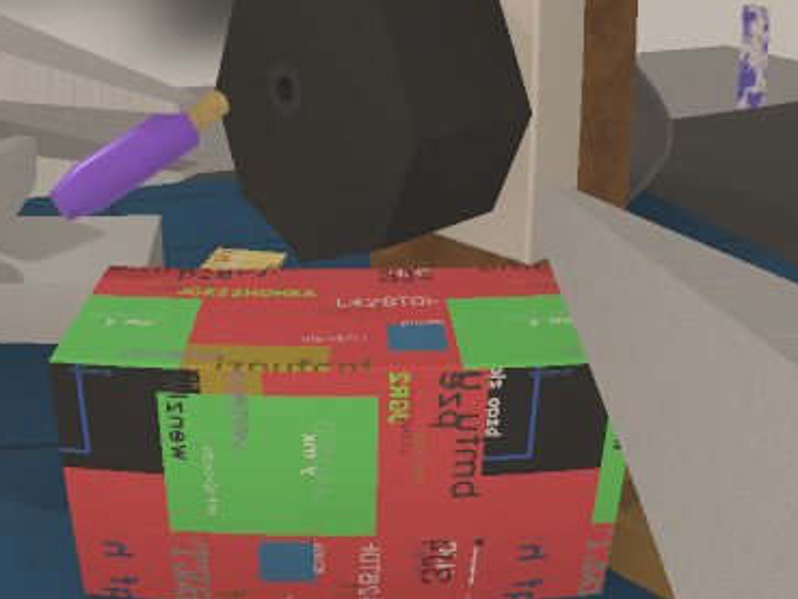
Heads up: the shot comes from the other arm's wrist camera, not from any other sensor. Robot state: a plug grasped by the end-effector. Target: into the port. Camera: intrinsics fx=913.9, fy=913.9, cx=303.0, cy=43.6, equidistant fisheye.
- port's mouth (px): [284, 89]
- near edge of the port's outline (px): [293, 88]
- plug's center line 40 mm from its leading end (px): [69, 199]
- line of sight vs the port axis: 53.6 degrees
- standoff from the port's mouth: 0.017 m
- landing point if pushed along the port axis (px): [285, 89]
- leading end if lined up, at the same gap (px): [222, 100]
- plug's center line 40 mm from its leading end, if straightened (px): [50, 128]
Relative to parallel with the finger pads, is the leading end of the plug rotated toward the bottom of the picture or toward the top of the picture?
up
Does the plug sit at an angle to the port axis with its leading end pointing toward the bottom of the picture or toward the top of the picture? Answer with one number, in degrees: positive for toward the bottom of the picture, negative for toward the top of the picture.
-21.1
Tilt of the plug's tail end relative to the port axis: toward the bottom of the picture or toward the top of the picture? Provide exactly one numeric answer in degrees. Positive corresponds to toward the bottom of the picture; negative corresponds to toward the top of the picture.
21.1
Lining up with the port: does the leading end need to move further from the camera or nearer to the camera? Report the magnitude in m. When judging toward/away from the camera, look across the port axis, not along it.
0.000 m
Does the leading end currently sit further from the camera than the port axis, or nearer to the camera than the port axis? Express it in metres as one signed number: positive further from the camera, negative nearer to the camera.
0.000
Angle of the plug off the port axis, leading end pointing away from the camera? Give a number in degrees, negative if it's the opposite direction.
-5.1
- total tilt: 21.6 degrees
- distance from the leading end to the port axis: 0.000 m
